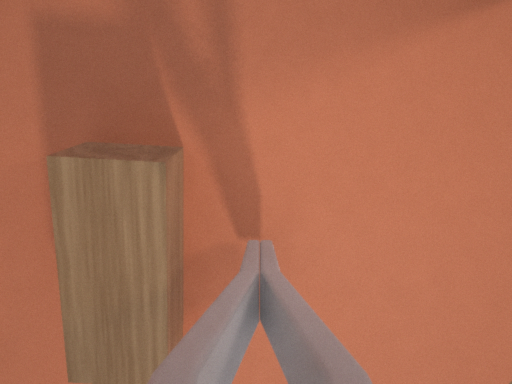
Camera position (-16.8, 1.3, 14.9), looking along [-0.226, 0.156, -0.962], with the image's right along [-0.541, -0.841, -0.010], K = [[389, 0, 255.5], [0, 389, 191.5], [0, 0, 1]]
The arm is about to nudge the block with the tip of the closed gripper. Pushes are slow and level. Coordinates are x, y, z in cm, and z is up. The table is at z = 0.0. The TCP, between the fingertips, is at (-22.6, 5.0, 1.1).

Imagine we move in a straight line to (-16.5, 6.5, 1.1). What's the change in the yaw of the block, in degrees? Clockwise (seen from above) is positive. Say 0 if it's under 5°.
-24
